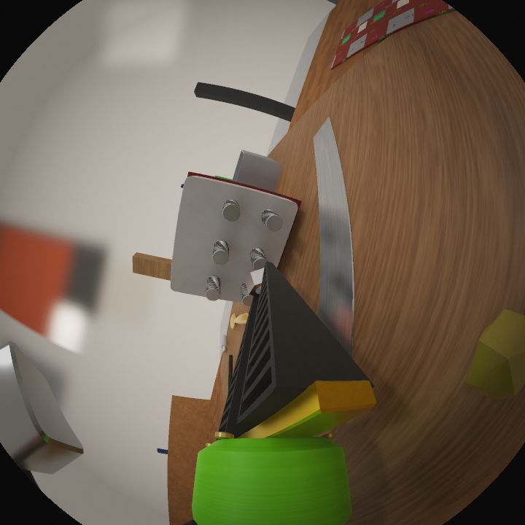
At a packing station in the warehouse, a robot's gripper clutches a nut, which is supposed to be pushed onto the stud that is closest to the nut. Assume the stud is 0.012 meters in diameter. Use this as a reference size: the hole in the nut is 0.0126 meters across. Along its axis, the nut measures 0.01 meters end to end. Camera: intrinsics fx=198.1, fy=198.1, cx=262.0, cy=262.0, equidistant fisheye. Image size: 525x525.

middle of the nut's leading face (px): [260, 276]
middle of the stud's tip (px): [260, 265]
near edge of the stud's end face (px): [258, 258]
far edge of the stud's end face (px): [262, 272]
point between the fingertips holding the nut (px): [262, 279]
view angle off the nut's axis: 60 degrees
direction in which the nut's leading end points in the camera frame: [-0.31, -0.78, 0.55]
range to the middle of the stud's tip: 14.3 cm
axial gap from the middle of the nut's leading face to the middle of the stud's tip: 9.0 mm
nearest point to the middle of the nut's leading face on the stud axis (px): [262, 271]
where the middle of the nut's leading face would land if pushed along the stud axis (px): [258, 270]
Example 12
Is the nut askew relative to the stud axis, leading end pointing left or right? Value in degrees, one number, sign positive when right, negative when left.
-2
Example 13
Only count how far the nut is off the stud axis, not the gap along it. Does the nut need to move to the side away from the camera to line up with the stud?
No
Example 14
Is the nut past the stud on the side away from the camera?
Yes
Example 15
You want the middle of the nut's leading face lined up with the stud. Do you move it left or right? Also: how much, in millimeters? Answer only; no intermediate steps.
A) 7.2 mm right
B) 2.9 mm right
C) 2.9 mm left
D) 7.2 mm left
B
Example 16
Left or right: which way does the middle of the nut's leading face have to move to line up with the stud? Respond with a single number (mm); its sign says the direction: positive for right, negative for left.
2.9
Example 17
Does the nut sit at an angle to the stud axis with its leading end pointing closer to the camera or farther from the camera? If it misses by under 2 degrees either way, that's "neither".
closer
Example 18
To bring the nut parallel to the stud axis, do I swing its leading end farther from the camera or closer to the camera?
farther
